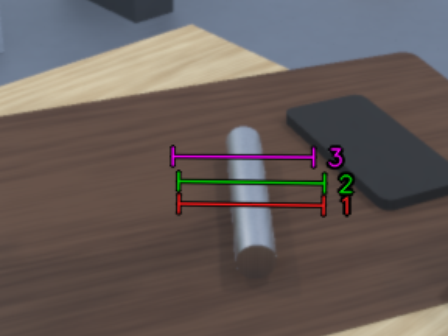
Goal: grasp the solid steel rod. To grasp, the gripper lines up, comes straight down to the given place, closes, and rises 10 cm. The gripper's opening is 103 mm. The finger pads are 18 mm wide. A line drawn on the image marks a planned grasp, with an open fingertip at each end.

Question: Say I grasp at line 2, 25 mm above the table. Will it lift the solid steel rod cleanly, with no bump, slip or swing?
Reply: No
